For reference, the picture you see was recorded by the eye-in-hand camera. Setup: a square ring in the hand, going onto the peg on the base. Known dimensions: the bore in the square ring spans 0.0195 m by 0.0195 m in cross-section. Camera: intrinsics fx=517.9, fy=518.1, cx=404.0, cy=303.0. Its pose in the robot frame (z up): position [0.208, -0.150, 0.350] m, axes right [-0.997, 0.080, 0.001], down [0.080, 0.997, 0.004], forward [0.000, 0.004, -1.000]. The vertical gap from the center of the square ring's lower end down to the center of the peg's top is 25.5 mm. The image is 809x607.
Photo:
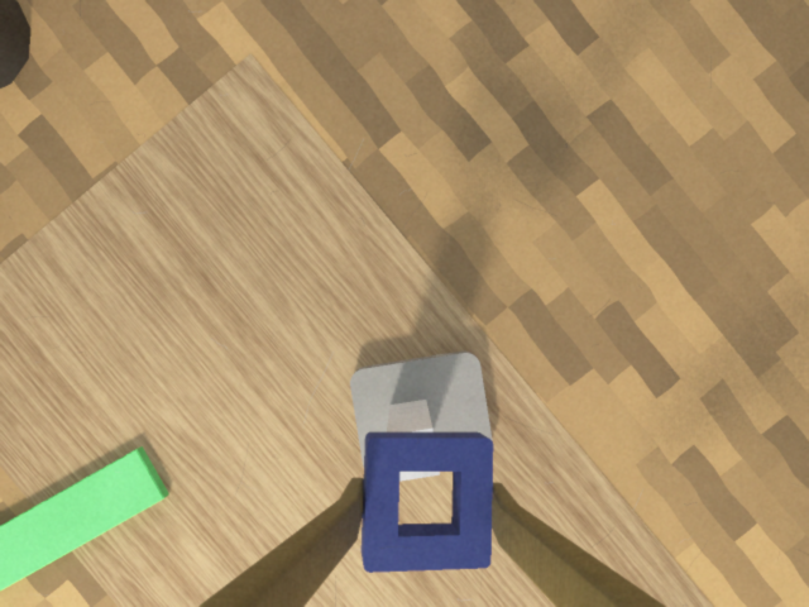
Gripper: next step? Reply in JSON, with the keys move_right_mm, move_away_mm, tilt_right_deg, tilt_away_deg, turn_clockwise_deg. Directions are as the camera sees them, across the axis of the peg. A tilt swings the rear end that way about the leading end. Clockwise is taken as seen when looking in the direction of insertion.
{"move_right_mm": -2.6, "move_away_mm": -5.3, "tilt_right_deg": -9, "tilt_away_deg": 3, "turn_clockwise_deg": -11}
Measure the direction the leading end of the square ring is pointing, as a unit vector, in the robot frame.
[0.16, 0.06, -0.99]
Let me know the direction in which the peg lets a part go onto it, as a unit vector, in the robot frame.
[0.00, 0.00, -1.00]
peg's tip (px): (413, 455)
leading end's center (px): (423, 493)
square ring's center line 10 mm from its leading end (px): (429, 502)
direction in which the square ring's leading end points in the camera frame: [-0.15, 0.06, 0.99]
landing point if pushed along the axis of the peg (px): (421, 468)
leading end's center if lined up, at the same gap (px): (414, 478)
